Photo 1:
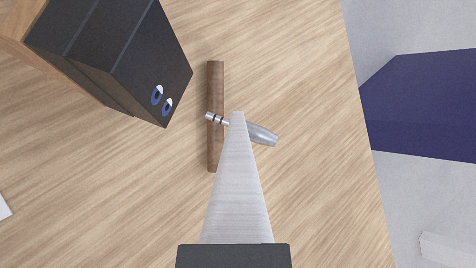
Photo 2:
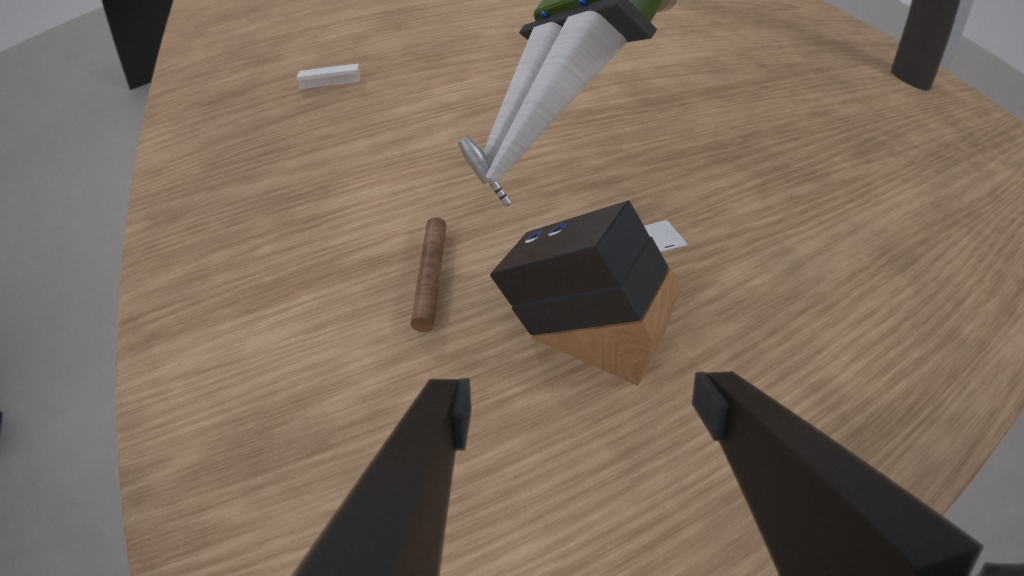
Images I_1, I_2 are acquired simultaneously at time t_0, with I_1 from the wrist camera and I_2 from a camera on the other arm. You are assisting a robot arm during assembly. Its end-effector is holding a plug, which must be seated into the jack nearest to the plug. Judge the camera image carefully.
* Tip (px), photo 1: (205, 114)
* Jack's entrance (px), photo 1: (167, 107)
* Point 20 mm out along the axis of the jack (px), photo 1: (204, 122)
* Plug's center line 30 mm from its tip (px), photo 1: (266, 137)
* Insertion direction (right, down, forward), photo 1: [-0.92, -0.35, 0.19]
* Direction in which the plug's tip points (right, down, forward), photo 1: [-0.92, -0.35, 0.18]
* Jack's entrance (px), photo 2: (533, 236)
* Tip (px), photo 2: (508, 204)
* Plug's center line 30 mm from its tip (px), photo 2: (469, 148)
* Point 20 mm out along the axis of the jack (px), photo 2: (509, 200)
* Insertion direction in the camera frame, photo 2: [0.54, 0.77, 0.35]
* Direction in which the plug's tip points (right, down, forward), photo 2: [0.55, 0.76, 0.34]
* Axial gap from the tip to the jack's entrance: 19 mm
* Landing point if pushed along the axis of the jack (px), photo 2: (532, 239)
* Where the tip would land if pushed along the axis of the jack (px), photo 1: (169, 100)
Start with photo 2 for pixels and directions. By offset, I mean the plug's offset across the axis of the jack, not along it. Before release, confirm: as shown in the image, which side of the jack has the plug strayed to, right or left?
Left
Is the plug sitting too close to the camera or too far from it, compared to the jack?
Too close
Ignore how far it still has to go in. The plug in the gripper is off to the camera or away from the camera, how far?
To the camera, 3 mm.
